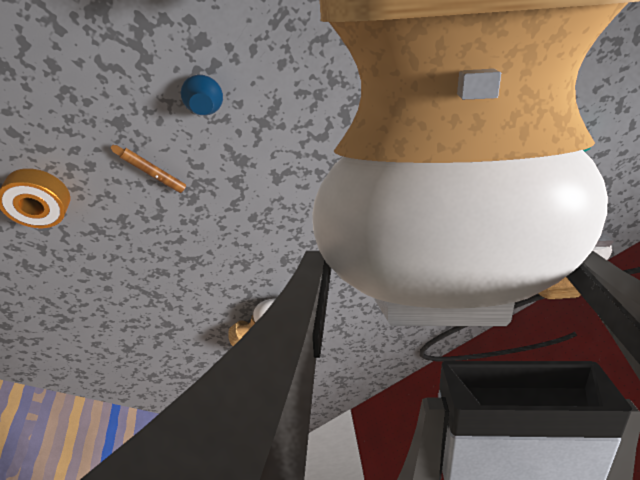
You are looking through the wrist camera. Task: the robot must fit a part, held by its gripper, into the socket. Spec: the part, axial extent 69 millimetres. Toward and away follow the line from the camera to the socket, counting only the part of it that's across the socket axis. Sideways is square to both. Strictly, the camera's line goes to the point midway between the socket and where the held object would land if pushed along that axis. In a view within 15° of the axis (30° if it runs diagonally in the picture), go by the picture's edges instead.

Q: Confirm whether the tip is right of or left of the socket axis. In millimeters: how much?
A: Left, 20.6 mm
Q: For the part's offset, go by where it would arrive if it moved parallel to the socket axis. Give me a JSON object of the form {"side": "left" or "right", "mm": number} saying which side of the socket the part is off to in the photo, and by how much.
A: {"side": "left", "mm": 20.6}
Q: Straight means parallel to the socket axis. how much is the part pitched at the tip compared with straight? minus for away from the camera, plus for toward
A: -4°
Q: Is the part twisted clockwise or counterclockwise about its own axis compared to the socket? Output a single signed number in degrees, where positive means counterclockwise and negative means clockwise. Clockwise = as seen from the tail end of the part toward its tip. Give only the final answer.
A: -2
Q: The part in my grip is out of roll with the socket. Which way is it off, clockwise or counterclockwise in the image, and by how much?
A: Clockwise, by 2°.
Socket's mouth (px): (529, 384)
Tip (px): (443, 309)
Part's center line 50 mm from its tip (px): (467, 67)
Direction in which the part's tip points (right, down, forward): [0.07, 0.86, 0.51]
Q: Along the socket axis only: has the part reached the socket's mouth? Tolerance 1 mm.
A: No
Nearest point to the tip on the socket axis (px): (545, 312)
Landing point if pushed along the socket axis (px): (436, 378)
